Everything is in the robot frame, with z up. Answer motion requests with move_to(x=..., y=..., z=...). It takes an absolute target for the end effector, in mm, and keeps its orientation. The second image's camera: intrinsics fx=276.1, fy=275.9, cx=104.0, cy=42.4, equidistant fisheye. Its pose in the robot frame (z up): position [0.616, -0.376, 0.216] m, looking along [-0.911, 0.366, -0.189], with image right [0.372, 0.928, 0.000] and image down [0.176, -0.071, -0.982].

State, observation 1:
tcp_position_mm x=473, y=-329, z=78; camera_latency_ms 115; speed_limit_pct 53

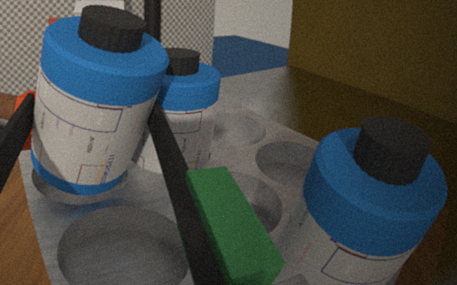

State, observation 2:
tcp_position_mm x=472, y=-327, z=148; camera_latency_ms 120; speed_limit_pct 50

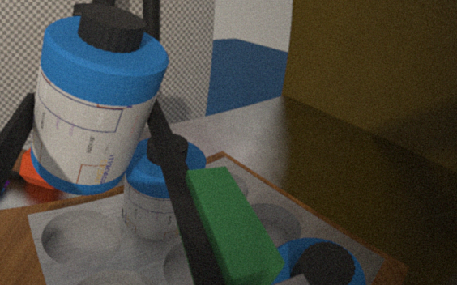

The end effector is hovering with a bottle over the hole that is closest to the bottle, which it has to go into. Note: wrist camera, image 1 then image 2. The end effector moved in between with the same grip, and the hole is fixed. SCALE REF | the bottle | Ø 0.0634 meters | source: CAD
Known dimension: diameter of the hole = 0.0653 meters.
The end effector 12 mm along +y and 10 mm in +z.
move_to(x=472, y=-315, z=158)
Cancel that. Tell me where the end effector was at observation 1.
x=473, y=-329, z=78
